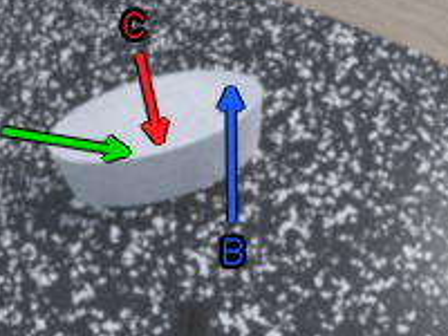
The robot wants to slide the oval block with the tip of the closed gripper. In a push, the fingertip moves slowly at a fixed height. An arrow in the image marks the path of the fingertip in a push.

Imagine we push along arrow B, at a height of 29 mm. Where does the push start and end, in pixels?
From [232, 220] to [230, 89]

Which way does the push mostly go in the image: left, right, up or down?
up

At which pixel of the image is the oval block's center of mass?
[160, 139]

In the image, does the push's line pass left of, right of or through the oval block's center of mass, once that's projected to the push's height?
Right of it

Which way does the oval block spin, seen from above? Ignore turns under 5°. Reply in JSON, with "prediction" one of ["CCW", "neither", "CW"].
{"prediction": "CCW"}
